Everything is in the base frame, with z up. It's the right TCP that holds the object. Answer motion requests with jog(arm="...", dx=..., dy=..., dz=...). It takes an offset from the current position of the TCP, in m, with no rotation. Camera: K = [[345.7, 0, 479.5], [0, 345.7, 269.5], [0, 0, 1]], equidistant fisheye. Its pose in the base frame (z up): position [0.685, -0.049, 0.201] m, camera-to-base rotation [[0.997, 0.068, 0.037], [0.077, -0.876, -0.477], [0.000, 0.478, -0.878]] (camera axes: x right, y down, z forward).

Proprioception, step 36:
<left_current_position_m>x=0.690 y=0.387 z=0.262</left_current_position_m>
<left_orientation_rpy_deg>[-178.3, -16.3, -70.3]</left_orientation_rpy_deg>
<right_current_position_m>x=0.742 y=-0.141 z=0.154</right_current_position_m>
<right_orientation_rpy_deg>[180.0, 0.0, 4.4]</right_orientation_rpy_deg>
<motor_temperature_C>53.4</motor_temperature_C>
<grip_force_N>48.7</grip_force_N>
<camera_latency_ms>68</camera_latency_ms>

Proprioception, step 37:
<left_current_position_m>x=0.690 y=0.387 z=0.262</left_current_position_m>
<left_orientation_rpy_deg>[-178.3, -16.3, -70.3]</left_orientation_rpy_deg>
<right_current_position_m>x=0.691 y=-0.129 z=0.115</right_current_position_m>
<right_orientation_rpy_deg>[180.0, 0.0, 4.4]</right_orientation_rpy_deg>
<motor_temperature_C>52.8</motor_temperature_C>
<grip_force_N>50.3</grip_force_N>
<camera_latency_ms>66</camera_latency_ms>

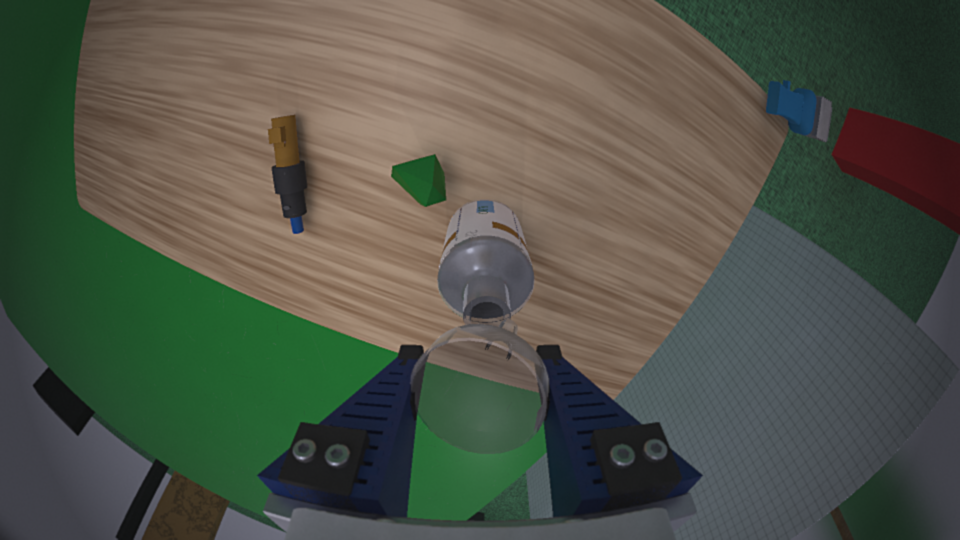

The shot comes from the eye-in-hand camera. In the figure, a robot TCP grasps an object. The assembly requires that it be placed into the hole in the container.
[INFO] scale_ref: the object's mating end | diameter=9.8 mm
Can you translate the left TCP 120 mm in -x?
jog(arm="left", dx=-0.120, dy=0.000, dz=0.000)
